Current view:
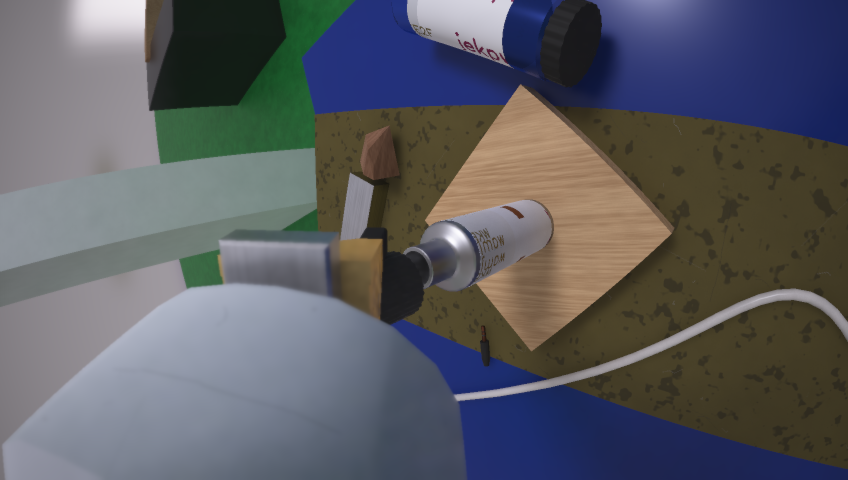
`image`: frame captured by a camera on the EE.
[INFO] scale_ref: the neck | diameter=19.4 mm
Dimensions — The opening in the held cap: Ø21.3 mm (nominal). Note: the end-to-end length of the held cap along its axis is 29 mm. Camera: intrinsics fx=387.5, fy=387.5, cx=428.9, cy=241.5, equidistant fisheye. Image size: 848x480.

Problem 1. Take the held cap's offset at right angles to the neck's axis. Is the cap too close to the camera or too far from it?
Too close
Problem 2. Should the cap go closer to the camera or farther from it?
Farther
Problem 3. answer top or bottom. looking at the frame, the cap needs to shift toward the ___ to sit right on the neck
top
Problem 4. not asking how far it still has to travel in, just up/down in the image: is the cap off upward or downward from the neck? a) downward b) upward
a
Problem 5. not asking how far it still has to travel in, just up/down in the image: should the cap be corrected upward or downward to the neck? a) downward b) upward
b
